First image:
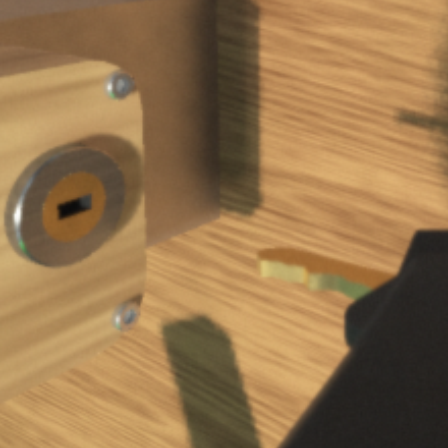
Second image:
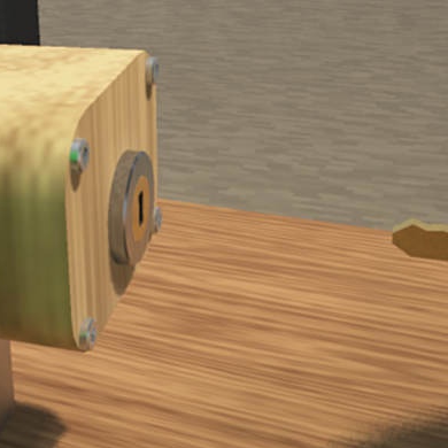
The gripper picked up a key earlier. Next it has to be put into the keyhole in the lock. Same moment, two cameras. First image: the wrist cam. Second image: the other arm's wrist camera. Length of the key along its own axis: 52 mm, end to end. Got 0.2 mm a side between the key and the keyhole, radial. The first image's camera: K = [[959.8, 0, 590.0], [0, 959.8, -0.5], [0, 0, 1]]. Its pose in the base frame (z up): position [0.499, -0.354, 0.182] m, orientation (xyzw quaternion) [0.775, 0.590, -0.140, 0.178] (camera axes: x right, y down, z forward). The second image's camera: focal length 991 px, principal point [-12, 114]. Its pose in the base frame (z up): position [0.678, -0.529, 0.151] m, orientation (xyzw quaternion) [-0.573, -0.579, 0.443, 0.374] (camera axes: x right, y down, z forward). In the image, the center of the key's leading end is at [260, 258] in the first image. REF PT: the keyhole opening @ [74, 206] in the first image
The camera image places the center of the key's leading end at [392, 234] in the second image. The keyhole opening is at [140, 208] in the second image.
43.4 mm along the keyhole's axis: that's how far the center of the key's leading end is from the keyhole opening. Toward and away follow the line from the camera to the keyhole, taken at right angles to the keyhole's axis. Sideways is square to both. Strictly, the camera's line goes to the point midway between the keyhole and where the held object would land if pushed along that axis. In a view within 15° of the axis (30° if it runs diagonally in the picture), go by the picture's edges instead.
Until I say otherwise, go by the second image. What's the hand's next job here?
It's lined up and straight, so push it straight in.
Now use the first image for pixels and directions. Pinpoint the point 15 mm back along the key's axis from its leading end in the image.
[336, 278]
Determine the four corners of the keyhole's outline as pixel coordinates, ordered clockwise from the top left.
[57, 204], [91, 193], [91, 209], [57, 220]
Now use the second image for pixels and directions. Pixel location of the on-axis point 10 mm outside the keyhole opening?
[194, 214]
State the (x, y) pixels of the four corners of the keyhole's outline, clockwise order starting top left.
[142, 189], [143, 221], [139, 228], [138, 195]
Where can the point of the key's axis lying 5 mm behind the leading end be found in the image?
[424, 238]
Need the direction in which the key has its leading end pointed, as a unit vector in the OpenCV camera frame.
[-0.92, -0.07, 0.39]
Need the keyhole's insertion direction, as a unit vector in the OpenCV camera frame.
[-0.92, -0.06, 0.39]
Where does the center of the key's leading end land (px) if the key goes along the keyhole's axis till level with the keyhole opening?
[140, 208]
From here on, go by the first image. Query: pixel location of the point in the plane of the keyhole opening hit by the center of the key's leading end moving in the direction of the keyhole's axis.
[74, 207]
